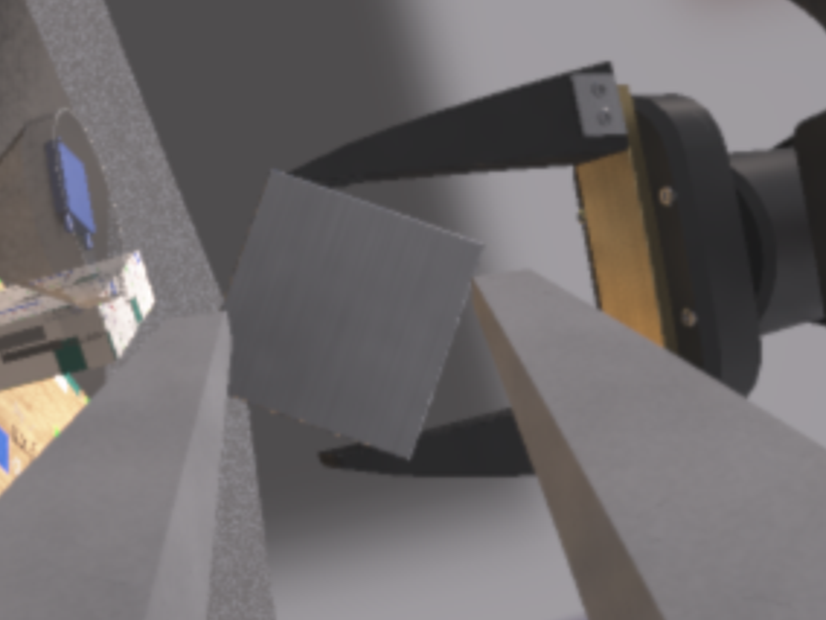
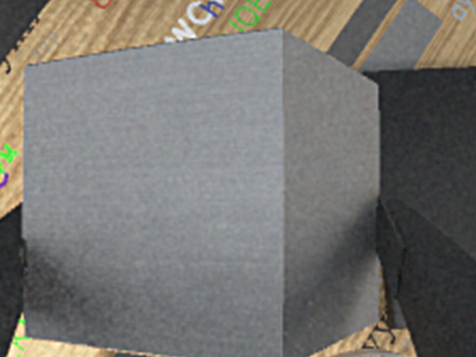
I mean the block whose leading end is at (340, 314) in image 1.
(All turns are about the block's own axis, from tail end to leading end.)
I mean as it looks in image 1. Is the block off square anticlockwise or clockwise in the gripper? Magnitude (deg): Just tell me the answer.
clockwise, 29°

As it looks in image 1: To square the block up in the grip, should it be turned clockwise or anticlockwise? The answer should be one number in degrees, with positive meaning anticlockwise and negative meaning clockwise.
29
